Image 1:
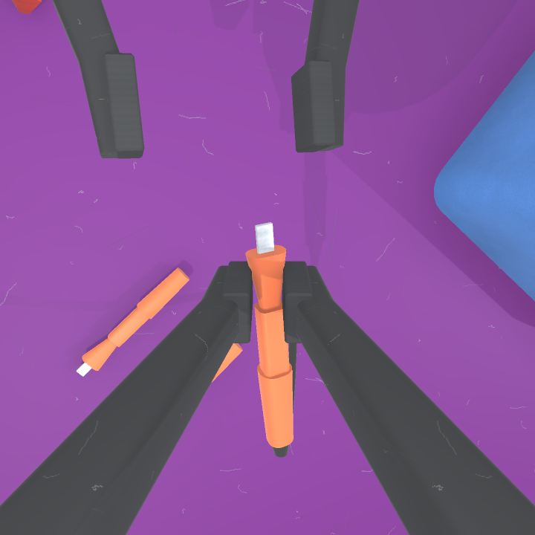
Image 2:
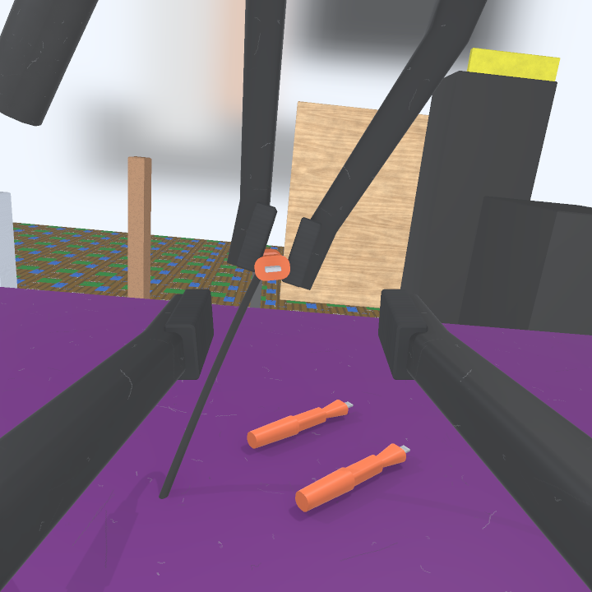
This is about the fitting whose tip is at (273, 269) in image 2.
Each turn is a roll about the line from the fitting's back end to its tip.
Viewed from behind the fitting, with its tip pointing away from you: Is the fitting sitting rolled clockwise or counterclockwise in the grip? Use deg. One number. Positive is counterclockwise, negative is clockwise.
-23
